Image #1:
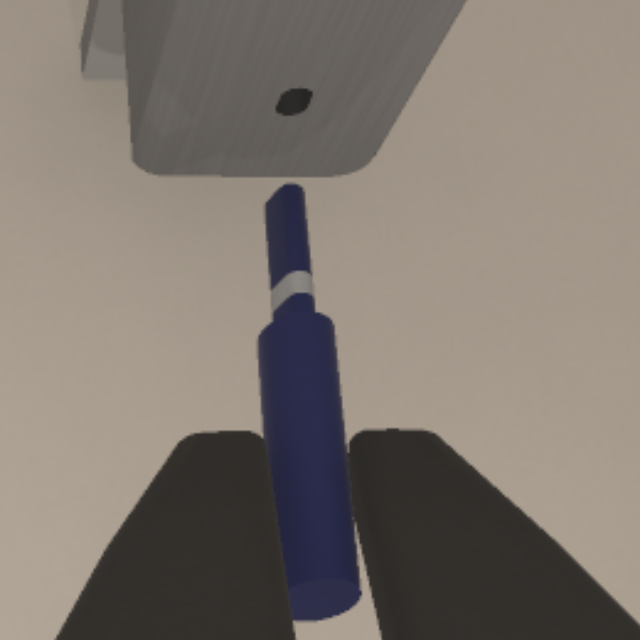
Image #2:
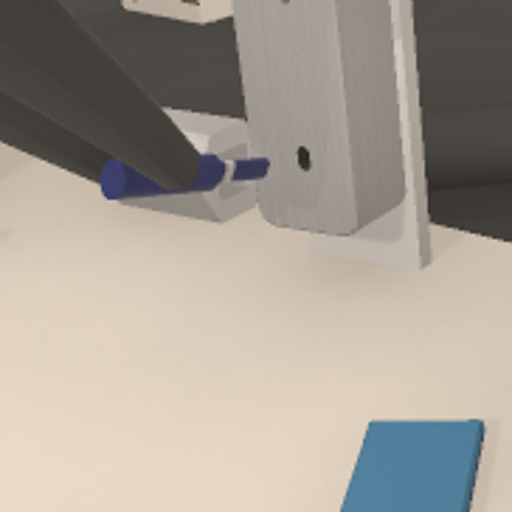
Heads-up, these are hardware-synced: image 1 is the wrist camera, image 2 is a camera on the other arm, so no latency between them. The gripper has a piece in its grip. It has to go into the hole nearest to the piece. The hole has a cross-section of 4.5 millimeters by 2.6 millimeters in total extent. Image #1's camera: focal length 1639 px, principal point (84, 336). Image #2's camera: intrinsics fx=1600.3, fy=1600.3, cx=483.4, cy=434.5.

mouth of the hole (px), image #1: (294, 101)
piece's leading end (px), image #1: (284, 198)

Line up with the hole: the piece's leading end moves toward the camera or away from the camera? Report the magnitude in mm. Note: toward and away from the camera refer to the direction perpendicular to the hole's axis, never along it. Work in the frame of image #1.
away, 1.5 mm

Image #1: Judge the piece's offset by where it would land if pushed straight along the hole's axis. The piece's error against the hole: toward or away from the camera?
Toward
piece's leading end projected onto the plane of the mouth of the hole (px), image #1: (273, 95)

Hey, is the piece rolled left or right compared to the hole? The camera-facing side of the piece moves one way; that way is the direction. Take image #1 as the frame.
right

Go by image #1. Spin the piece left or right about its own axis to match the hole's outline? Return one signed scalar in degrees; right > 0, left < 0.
-23
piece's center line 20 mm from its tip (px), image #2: (180, 174)
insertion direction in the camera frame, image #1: [-0.05, -0.93, 0.36]
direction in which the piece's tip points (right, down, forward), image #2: [0.56, -0.19, 0.81]
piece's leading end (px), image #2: (263, 168)
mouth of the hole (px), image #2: (303, 158)
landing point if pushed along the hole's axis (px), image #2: (294, 151)

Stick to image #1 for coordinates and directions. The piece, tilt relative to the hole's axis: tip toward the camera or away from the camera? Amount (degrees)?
away, 15 degrees

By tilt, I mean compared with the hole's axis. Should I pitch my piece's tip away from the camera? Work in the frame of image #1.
No.

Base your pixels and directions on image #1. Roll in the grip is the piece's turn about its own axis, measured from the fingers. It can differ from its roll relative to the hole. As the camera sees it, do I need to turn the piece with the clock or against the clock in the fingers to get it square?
against
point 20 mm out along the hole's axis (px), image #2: (234, 196)
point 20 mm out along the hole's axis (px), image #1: (318, 332)
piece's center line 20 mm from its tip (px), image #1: (301, 412)

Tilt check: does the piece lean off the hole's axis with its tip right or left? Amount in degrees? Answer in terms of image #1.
right, 1 degree

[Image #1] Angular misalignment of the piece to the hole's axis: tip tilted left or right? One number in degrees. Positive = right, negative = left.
1
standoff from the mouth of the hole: 9.1 mm
